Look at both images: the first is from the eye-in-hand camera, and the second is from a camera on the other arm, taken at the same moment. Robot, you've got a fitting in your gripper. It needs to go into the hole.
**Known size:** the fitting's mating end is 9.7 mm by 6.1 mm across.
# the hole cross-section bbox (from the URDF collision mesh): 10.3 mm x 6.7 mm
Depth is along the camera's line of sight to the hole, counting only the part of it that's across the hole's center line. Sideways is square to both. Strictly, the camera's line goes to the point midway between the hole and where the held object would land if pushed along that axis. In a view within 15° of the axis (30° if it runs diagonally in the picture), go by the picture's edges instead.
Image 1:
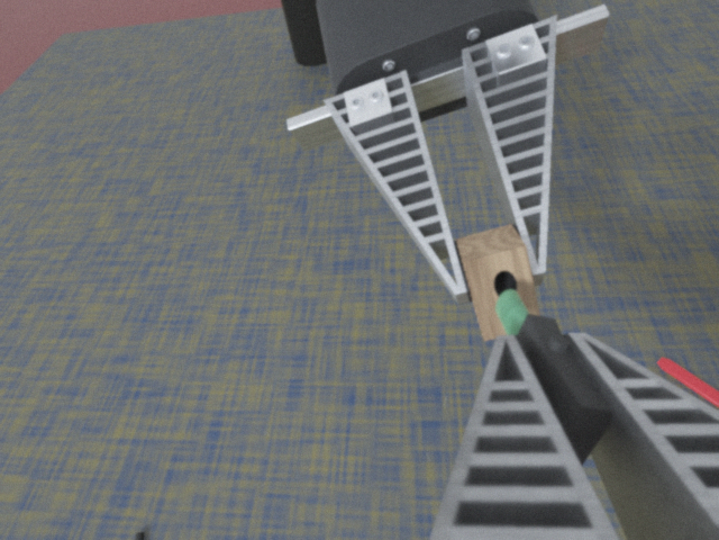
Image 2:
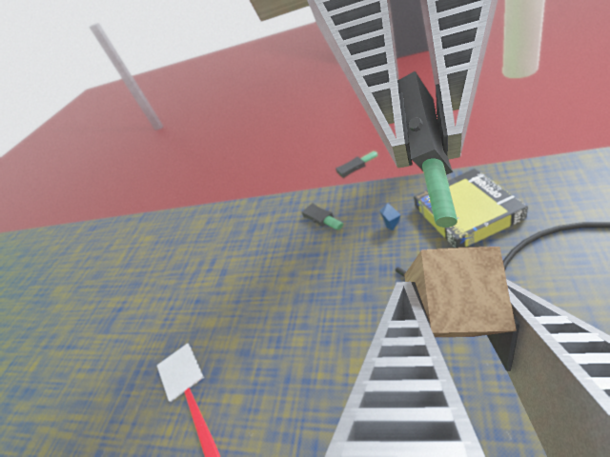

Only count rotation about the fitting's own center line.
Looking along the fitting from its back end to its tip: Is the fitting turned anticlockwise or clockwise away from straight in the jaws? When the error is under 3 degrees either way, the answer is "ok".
Clockwise

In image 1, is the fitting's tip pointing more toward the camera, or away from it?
Away

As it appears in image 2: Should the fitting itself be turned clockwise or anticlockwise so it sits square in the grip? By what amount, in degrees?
18 degrees clockwise

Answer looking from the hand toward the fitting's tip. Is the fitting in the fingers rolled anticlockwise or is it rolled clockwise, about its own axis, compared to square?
Clockwise
